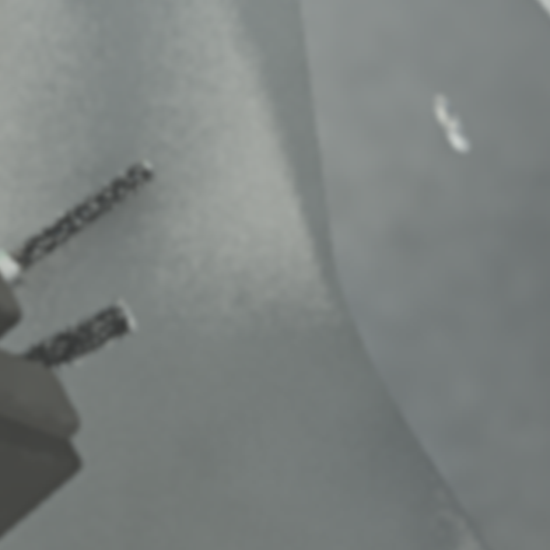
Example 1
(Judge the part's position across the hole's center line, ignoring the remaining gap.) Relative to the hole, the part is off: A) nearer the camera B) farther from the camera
A
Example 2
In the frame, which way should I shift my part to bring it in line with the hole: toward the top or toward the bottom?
top
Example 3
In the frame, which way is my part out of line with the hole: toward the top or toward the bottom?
bottom
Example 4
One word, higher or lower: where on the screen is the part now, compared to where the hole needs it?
lower
